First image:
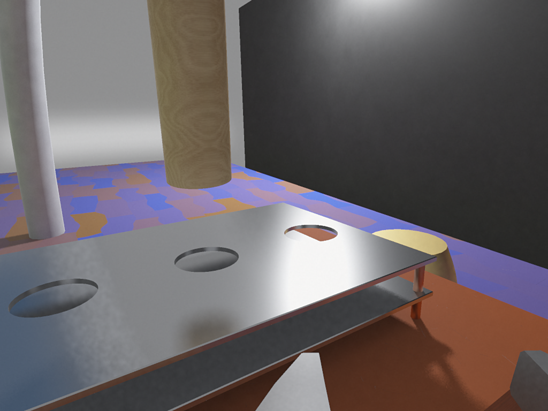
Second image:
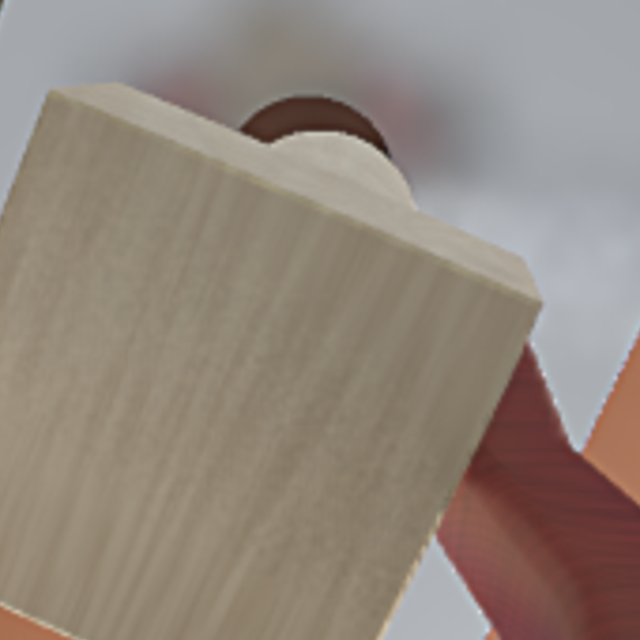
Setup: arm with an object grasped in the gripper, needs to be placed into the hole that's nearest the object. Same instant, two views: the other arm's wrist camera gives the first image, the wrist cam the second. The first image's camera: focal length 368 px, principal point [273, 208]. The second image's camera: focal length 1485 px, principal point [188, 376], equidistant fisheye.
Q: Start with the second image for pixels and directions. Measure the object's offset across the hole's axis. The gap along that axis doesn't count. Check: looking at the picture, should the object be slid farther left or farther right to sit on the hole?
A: Farther left
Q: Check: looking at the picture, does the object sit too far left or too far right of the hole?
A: Too far right
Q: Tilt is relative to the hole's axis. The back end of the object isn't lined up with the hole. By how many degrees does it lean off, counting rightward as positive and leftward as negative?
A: -5°
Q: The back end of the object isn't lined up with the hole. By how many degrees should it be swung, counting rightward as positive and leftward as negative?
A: +5°
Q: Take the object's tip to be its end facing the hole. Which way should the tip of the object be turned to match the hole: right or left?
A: Left
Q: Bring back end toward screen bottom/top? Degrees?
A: Toward screen bottom, 4°
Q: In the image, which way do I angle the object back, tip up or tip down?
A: Tip up
